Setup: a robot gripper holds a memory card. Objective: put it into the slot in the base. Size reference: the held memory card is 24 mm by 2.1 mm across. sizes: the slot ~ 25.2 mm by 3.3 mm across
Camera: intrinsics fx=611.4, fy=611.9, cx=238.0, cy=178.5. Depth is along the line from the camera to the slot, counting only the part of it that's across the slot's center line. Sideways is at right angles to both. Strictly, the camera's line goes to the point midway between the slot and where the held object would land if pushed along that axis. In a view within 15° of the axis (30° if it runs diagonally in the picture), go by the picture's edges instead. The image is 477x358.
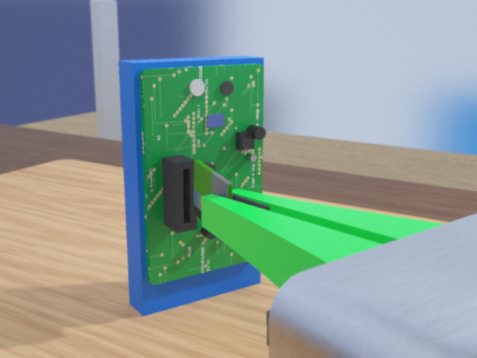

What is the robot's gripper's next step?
Swing the memory card's rear end 7° toward the top of the picture and 3° away from the viewer, pivoting on its leading end. Move the memory card 6 mm toward the bottom of the picture and 6 mm away from the viewer. Then slide it straight in.
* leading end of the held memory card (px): (196, 186)
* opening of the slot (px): (187, 196)
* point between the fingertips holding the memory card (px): (218, 206)
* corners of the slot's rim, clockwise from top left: (183, 169), (189, 168), (190, 223), (184, 224)
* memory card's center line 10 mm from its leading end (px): (205, 194)
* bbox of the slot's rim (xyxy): [183, 168, 190, 224]
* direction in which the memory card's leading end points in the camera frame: [-0.45, -0.31, 0.84]
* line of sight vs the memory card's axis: 30°
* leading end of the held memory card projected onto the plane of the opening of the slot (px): (181, 180)
